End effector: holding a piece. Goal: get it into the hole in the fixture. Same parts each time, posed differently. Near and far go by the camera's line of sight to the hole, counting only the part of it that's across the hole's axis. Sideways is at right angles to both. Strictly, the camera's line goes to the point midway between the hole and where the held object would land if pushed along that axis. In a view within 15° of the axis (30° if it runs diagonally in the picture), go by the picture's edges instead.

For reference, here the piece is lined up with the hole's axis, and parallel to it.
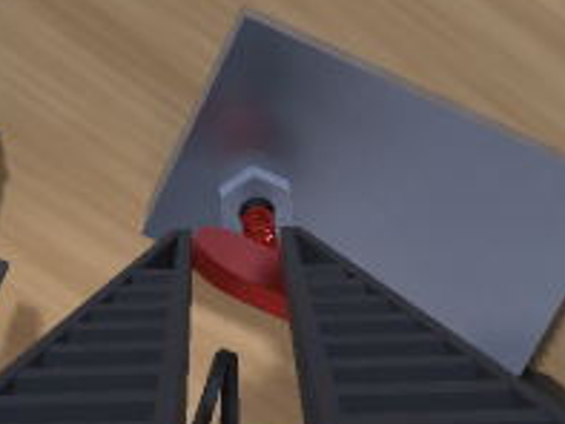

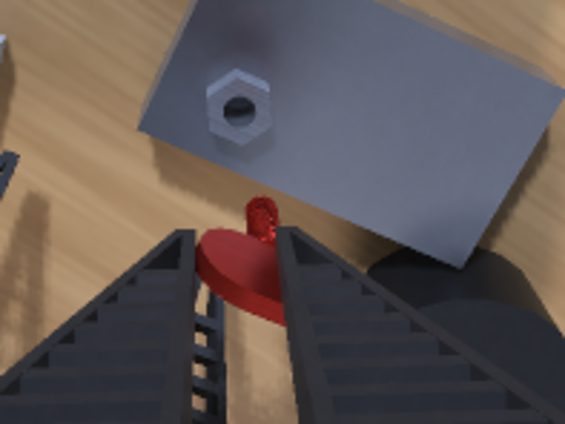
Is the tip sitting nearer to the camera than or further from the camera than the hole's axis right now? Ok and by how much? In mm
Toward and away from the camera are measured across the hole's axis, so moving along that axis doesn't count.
further, 7.2 mm
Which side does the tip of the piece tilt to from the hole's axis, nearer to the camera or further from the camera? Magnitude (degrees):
nearer, 1°

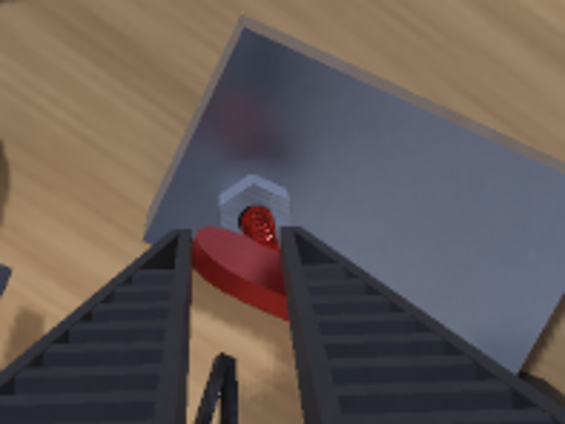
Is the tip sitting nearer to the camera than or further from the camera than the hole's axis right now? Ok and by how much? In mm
nearer, 2.1 mm
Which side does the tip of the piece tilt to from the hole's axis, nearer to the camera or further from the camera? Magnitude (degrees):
0°

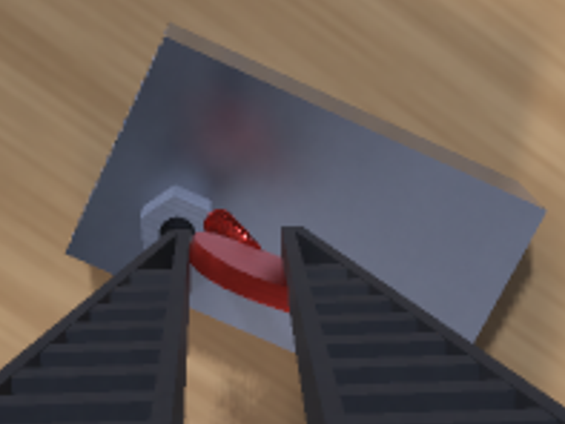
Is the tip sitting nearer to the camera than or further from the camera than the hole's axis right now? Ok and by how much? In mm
nearer, 3.2 mm
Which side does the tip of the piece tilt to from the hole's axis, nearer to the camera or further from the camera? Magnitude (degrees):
further, 1°

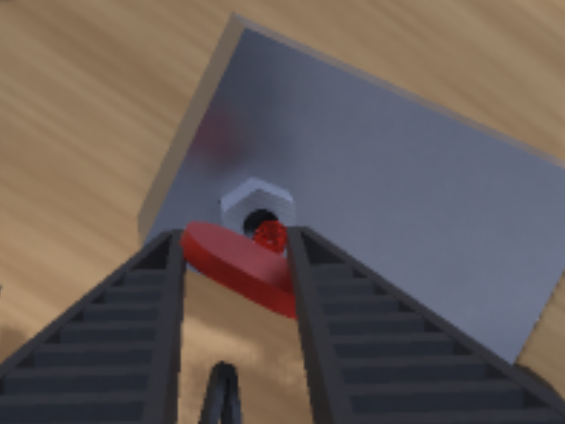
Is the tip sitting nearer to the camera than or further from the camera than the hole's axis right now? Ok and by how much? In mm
further, 1.1 mm
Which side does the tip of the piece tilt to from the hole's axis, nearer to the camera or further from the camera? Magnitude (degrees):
further, 15°

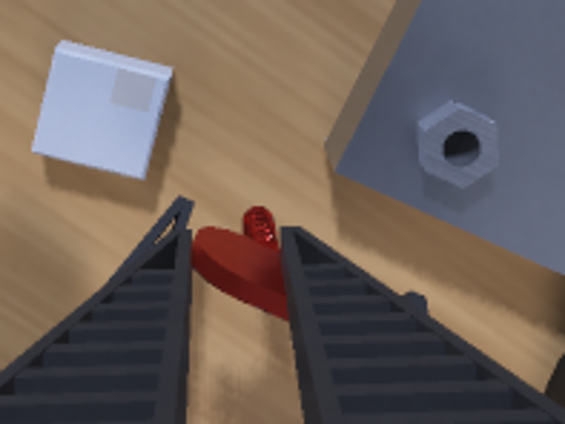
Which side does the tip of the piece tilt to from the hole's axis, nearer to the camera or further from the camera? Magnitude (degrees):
0°

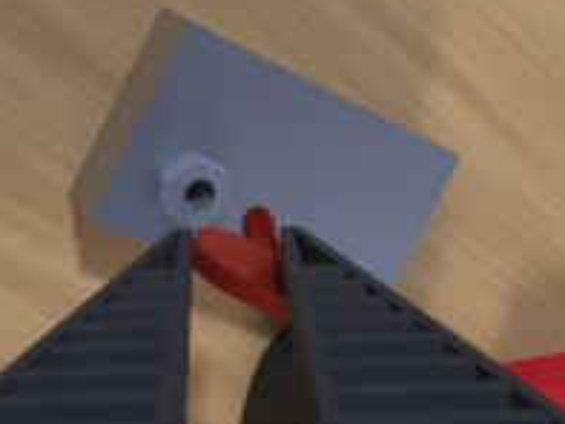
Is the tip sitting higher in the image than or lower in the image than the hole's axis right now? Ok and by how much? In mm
higher, 4.5 mm

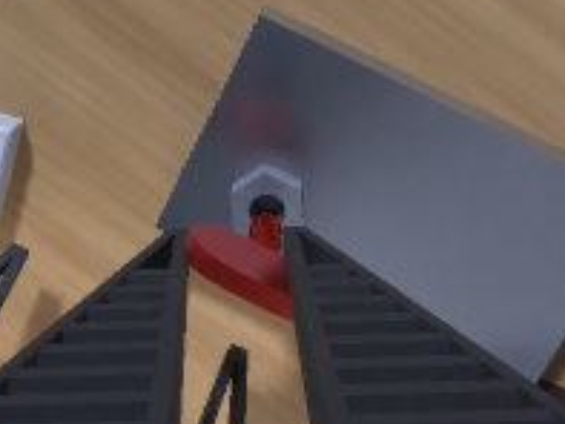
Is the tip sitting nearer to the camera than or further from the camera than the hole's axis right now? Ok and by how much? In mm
further, 1.1 mm
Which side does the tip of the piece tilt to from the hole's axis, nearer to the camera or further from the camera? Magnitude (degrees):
further, 4°
